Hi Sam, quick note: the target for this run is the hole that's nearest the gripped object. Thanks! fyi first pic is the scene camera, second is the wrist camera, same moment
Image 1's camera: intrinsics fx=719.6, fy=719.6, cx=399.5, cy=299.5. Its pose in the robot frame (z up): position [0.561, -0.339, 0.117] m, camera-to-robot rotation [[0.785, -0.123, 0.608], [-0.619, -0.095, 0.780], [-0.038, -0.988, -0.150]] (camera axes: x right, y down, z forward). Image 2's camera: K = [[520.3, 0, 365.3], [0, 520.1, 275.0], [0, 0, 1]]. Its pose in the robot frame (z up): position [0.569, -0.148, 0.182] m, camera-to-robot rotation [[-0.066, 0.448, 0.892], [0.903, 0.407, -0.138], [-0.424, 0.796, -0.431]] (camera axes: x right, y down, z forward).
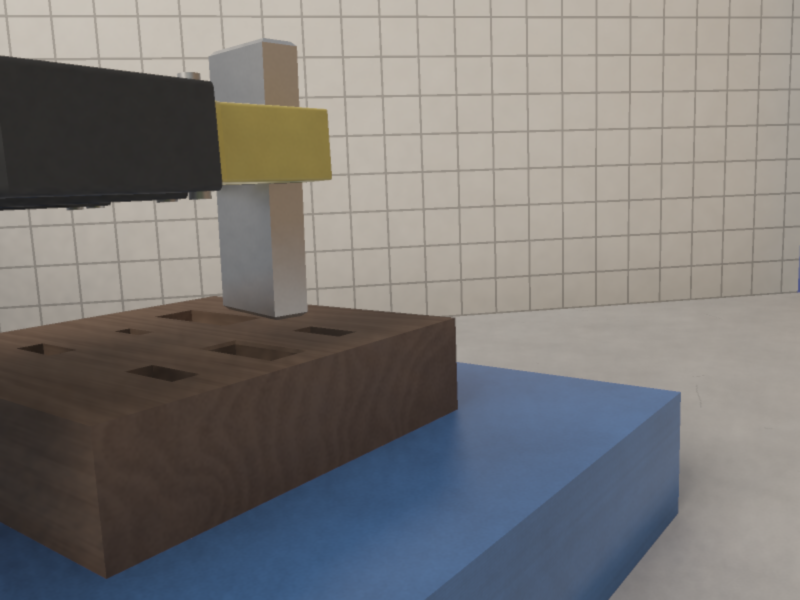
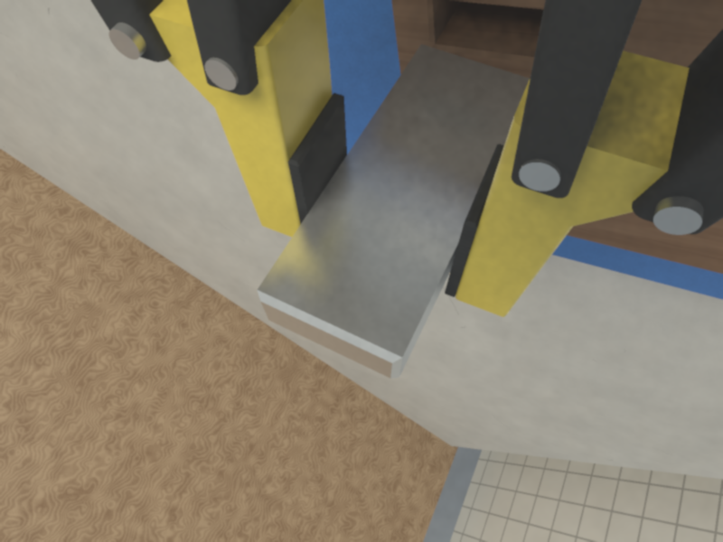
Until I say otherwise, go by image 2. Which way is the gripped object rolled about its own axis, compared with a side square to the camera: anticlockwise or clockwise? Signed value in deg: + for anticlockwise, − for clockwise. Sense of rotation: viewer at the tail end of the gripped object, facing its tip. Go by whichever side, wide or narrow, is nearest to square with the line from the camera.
14
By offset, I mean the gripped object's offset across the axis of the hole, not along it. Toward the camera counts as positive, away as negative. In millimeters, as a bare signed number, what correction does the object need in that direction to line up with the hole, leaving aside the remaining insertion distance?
4.9
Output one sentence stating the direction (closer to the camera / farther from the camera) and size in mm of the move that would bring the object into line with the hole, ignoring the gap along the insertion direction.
Move it 4.9 mm closer to the camera.
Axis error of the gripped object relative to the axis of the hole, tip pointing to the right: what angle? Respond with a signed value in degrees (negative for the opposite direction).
1
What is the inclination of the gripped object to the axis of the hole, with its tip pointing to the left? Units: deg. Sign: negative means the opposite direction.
-1
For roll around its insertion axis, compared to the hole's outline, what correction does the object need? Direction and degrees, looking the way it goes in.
Counterclockwise 10°
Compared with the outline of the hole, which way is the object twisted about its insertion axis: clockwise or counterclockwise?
It's twisted clockwise.
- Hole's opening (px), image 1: (252, 349)
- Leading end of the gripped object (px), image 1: (264, 312)
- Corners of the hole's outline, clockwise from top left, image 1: (202, 348), (235, 341), (303, 350), (271, 359)
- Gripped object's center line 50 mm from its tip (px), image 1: (255, 128)
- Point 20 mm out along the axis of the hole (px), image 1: (246, 277)
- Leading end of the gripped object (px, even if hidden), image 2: (475, 77)
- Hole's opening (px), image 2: (489, 31)
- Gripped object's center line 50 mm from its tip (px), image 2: (379, 246)
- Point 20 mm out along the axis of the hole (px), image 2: (459, 87)
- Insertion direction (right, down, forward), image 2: [0.42, -0.80, 0.43]
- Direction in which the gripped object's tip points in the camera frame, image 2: [0.45, -0.79, 0.42]
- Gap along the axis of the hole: 9.5 mm
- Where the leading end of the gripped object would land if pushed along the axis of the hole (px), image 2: (489, 52)
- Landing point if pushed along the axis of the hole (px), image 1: (266, 346)
